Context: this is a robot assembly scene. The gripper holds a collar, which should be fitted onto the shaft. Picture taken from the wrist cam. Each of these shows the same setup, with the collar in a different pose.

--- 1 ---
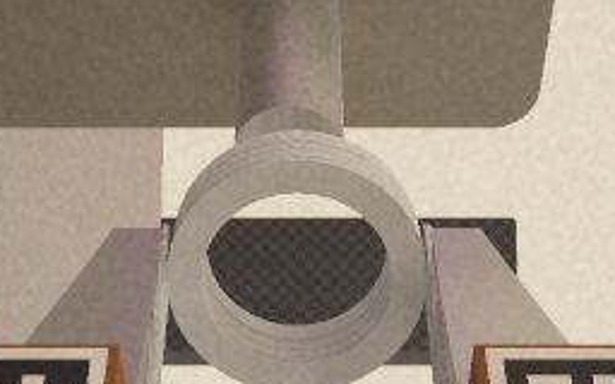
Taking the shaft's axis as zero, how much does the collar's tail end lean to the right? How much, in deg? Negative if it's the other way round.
0

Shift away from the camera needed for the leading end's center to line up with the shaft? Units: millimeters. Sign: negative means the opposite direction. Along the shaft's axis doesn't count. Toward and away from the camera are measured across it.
-4.2

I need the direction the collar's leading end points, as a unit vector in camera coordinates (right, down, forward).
[0.00, -0.45, 0.89]

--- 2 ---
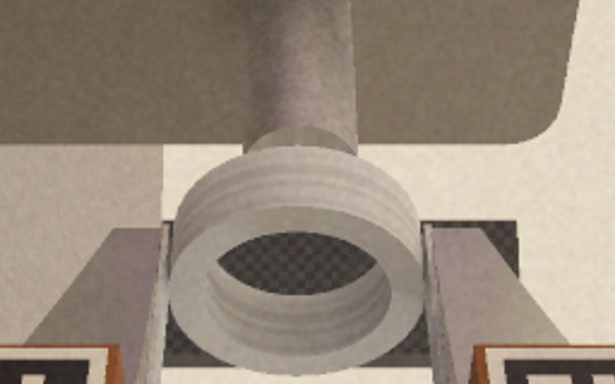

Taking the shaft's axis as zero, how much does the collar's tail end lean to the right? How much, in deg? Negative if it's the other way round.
0

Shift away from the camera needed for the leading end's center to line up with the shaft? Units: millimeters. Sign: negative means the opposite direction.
-7.2

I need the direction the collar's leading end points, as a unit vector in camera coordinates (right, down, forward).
[0.00, -0.75, 0.66]

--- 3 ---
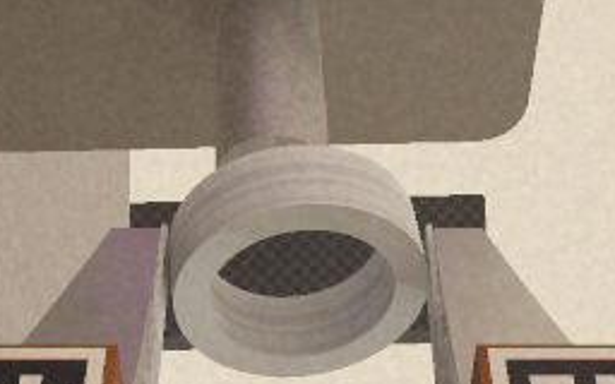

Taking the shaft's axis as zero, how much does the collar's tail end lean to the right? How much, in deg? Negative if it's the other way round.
4

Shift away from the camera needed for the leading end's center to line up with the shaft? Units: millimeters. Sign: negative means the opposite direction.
-6.0

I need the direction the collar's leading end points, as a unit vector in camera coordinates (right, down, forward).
[-0.11, -0.74, 0.67]

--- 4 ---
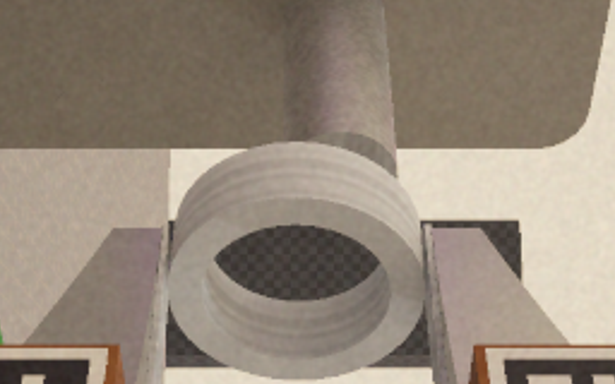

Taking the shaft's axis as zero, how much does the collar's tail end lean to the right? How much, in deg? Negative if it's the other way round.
-1

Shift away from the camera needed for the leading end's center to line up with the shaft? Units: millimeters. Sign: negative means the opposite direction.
-5.0

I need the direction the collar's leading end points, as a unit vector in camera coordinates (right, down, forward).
[0.01, -0.70, 0.71]

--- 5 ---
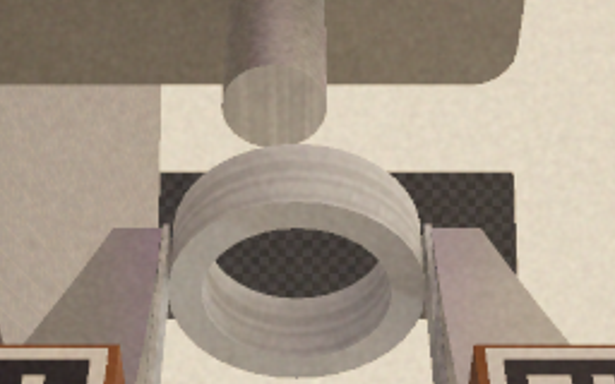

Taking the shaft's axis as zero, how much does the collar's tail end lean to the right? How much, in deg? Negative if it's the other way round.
0

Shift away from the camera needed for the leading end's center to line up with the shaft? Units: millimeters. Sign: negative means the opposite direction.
-1.2

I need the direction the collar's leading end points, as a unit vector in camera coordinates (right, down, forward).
[0.00, -0.73, 0.69]

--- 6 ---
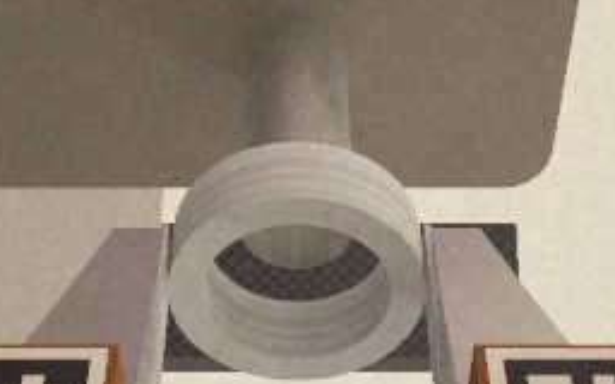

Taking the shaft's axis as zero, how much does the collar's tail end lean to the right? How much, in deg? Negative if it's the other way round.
0

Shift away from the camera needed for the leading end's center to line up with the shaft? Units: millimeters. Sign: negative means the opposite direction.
0.0

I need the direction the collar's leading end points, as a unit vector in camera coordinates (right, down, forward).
[0.00, -0.70, 0.71]

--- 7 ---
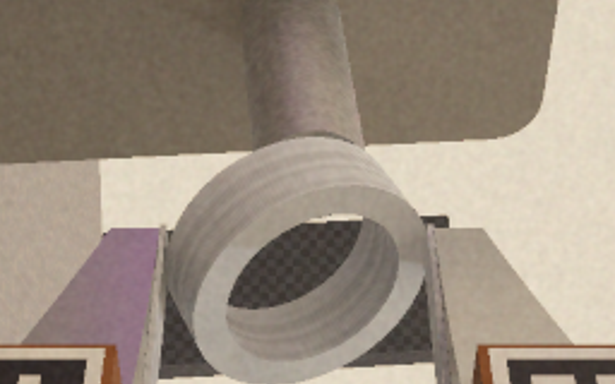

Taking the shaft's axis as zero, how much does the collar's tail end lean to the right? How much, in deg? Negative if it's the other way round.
19

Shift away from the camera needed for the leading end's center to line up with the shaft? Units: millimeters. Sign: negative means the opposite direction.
-4.0

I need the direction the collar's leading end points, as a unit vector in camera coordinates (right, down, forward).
[-0.40, -0.63, 0.67]
